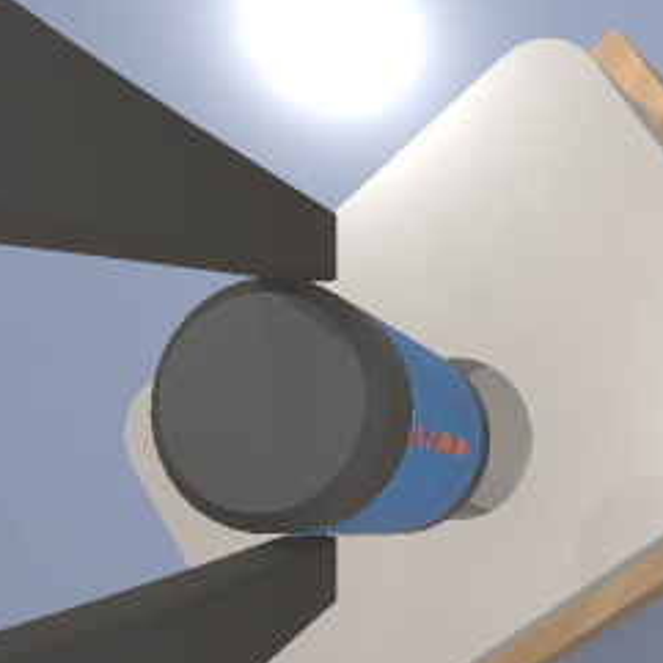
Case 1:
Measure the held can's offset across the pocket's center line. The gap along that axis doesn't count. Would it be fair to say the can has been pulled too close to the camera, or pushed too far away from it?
pulled
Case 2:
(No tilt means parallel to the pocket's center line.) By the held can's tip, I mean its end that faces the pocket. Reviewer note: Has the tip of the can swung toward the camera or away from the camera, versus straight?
The tip has swung 9.9° away from the camera.
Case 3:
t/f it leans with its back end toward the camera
true
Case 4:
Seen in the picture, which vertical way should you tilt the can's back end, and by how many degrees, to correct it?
Down, 4.7°
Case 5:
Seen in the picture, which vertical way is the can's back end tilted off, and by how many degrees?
Up, 4.7°
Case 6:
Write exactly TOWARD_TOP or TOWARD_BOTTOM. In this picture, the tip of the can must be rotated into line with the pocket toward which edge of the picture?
TOWARD_TOP
